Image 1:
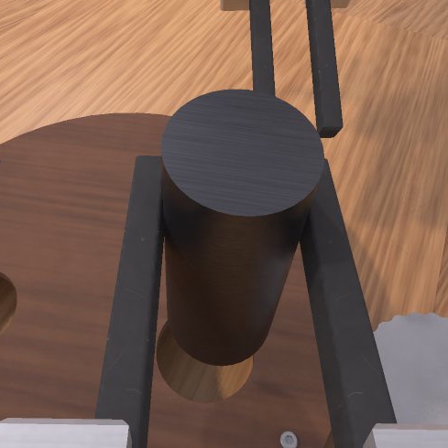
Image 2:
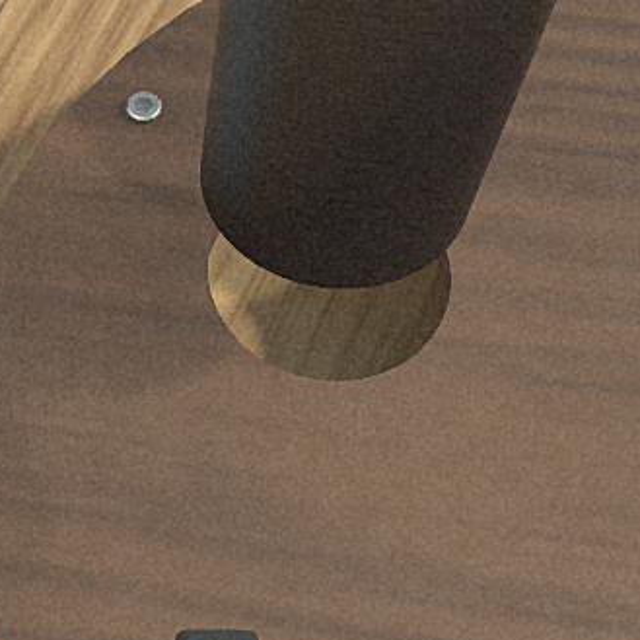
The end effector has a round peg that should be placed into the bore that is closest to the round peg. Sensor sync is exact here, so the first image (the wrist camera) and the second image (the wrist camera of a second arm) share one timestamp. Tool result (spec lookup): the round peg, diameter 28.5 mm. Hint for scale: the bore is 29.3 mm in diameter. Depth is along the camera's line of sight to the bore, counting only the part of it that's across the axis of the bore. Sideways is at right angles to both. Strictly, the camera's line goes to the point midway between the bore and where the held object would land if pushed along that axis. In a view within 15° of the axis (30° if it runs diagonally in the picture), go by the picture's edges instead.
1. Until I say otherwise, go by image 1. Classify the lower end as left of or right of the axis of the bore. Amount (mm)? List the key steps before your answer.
Lower end at (219, 309), bore at (205, 349)
Gap along the axis ≈ 22.2 mm
Pushed straight in, it lands at (216, 346)
Its miss has a component of 11.1 px right
Scale that way ≈ 3.35 px/mm
Offset = 11.1 / 3.35 = 3.3 mm
So: 3.3 mm right
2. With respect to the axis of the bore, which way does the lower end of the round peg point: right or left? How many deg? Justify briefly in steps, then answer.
Lower end at (219, 309)
50 mm back along its center line: (233, 208)
If it were straight, that would be at (229, 190)
The difference has a component of 5.4 px right
At about 4.88 px/mm, that's 5.4 / 4.88 = 1.1 mm
Its back end leans asin(1.1 / 50) = 1° that way, so its lower end points left
So: 1° left
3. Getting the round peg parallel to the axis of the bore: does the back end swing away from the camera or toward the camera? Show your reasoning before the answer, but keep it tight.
If it were straight, the round peg would be seen about 28° from end-on
It's seen about 23° from end-on
Its back end leans 28 - 23 = 5° toward the camera, so its lower end points away from the camera
So: away
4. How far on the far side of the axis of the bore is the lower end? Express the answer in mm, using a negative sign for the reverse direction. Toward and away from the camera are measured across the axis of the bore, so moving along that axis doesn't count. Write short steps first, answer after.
Image 1: lower end at (219, 309), bore at (205, 349)
Image 2: lower end at (334, 176), bore at (328, 271)
Let g be the gap along the axis, d the offset away from image 1's camera, and s the offset to the right in image 1
s ≈ 3.3 mm
In image 1 it looks 9.9 mm out along the axis: 0.4 g + 0.92 d - 0.02 s = 9.9
In image 2 it looks 9.6 mm out along the axis: 0.51 g - 0.82 d - 0.26 s = 9.6
Solving: g = 22.3 mm, d = 1.1 mm
So: 1.1
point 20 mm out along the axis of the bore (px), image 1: (206, 316)
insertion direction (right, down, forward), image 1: [-0.02, 0.77, 0.64]
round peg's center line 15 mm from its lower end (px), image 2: (359, 78)
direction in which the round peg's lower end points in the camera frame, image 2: [0.06, 0.44, 0.90]
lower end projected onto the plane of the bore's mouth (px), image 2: (301, 277)
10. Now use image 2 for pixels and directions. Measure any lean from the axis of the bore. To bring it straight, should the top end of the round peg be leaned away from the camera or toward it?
Lean it 4 degrees toward the camera.
